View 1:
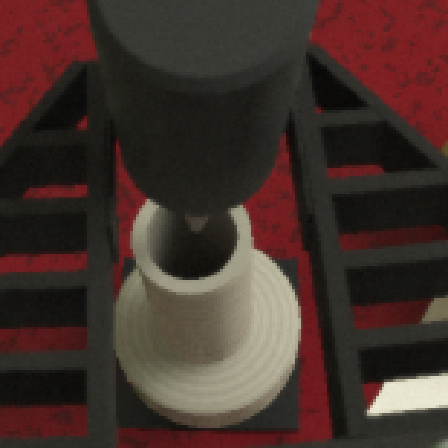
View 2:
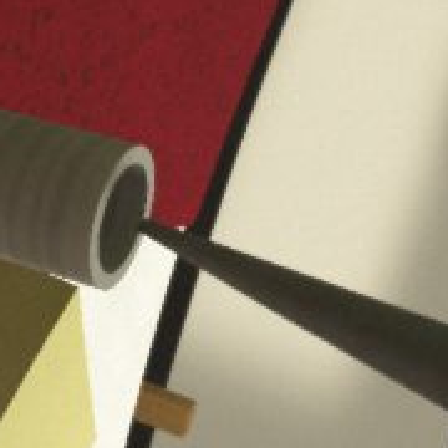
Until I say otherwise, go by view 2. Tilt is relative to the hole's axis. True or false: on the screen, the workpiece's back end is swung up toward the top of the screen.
False

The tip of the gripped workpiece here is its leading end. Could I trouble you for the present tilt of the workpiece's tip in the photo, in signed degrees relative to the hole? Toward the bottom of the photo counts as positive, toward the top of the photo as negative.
-8°

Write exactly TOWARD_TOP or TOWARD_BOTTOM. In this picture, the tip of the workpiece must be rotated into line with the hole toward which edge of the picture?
TOWARD_BOTTOM

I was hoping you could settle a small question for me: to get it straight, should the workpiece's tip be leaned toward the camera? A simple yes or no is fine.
Yes

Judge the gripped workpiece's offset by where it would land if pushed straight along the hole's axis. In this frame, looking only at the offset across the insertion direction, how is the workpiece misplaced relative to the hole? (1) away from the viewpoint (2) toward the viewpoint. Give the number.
1

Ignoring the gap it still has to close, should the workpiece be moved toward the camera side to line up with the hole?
Yes
